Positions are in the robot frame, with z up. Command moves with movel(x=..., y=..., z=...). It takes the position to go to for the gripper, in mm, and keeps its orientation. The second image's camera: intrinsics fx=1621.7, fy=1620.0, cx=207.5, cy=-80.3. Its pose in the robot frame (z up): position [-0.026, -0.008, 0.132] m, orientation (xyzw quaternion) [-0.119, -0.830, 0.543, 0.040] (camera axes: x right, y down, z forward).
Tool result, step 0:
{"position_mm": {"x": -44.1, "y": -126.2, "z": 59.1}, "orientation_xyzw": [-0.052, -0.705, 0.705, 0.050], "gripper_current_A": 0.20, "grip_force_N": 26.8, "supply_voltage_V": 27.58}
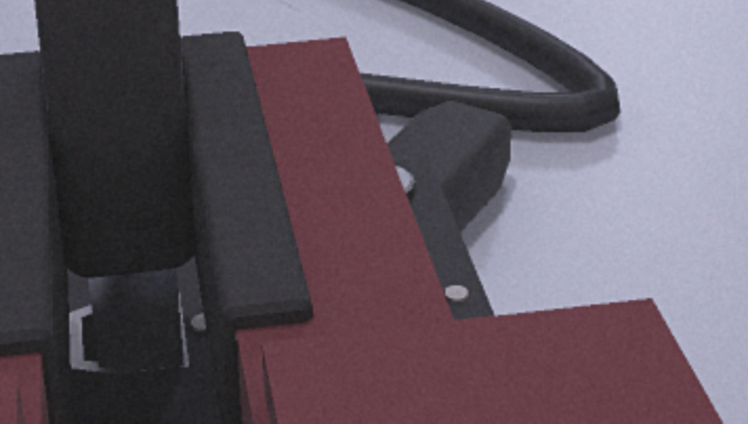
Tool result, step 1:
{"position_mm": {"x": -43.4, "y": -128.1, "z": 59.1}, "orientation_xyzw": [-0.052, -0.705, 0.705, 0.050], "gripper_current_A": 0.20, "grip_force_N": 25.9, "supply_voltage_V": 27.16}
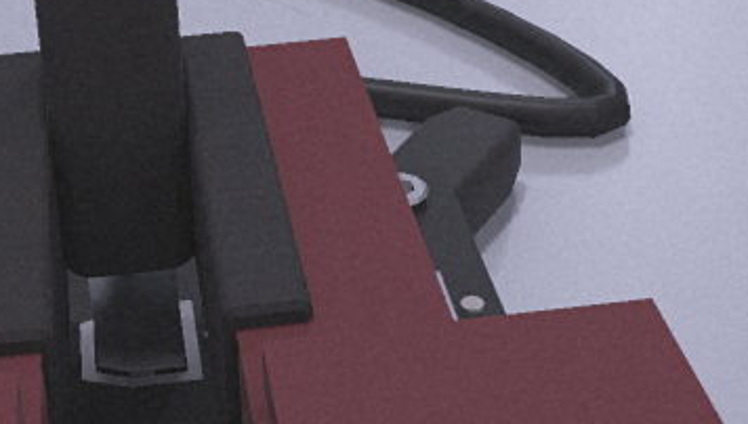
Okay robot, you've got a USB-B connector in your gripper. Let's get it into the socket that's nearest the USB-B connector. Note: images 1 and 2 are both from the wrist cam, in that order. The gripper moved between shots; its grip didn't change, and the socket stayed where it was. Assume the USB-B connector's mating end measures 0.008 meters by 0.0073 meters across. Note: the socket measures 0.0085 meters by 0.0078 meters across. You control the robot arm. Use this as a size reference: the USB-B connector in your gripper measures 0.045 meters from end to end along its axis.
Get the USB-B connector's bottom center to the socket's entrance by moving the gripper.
movel(x=-43.4, y=-128.0, z=58.9)
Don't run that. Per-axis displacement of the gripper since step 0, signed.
{"x": 0.7, "y": -1.9, "z": 0.0}
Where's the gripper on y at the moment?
-128.1 mm
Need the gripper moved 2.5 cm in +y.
movel(x=-43.4, y=-103.1, z=59.1)
